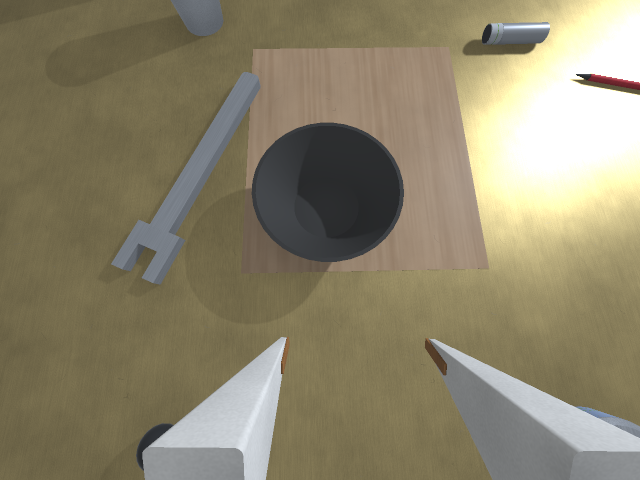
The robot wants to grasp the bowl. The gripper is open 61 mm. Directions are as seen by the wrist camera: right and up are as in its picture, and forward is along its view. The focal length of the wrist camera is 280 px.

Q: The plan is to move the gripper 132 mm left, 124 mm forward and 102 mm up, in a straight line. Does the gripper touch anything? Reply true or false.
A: false

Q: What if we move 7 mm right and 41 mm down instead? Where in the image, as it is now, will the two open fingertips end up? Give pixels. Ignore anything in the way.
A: [305, 432] and [440, 433]

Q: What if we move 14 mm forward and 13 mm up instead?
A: [292, 304] and [414, 305]

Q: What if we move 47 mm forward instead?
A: [297, 313] and [396, 314]

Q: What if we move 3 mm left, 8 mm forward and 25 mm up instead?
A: [284, 282] and [412, 283]

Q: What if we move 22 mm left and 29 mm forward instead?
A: [256, 322] and [366, 323]

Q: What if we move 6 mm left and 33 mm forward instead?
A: [284, 320] and [392, 321]

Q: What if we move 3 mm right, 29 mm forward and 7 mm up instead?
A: [299, 309] and [409, 310]

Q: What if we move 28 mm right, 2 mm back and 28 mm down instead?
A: [351, 407] and [489, 408]
